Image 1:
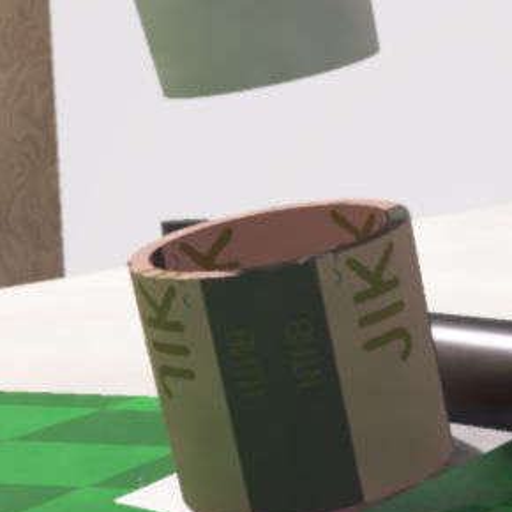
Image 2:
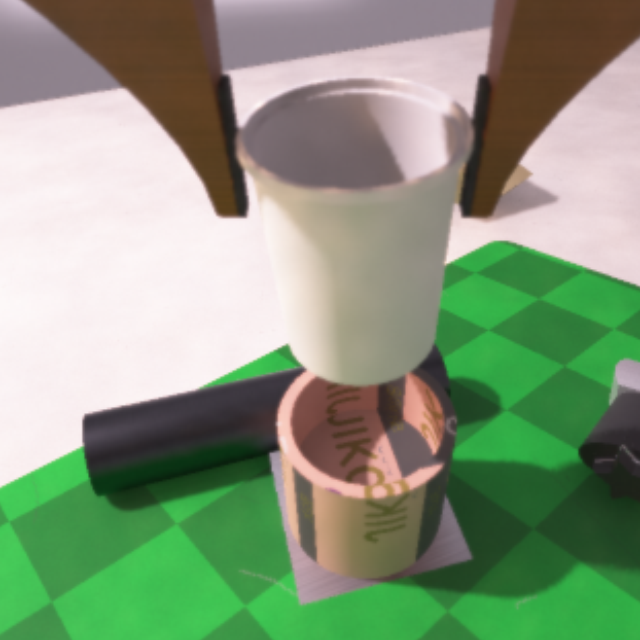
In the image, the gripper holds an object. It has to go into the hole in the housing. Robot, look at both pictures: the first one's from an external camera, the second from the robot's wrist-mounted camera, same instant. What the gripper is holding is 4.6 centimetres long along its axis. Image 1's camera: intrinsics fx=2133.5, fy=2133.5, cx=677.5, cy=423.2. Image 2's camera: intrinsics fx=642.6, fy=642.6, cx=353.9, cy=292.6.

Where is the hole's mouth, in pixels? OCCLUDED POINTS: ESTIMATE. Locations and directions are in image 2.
(367, 417)
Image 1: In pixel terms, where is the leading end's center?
(272, 72)
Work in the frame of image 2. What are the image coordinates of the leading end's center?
(361, 327)
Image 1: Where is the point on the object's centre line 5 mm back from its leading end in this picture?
(263, 36)
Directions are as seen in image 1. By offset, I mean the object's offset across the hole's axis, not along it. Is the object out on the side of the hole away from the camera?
Yes
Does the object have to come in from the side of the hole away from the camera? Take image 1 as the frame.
Yes
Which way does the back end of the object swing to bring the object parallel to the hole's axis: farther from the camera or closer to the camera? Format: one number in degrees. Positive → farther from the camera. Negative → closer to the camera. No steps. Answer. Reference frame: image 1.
-2
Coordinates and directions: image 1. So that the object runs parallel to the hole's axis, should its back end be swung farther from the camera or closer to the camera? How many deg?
closer, 2°
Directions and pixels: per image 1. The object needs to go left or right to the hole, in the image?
Left
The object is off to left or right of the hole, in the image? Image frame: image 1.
Right
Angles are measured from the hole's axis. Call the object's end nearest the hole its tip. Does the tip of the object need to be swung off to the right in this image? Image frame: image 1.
No.
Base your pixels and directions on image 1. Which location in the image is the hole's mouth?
(269, 236)
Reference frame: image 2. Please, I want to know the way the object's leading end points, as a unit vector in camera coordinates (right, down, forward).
[0.03, 0.74, 0.68]
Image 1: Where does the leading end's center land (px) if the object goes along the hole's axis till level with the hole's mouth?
(303, 224)
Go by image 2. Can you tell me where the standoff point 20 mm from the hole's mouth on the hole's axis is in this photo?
(369, 356)
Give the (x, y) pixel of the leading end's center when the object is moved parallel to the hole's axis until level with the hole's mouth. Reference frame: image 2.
(360, 396)
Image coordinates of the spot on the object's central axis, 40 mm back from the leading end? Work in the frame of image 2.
(355, 161)
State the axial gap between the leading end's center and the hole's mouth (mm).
22.3 mm
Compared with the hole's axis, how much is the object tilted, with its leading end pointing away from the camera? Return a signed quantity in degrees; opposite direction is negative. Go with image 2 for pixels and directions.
1
